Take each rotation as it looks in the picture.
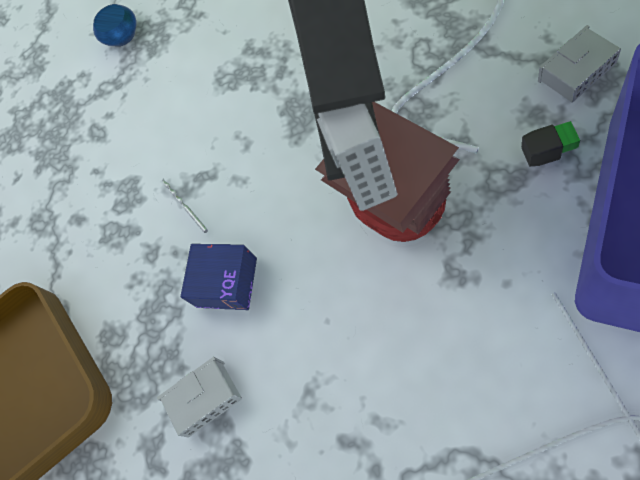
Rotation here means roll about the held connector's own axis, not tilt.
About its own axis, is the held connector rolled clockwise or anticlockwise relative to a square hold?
Anticlockwise
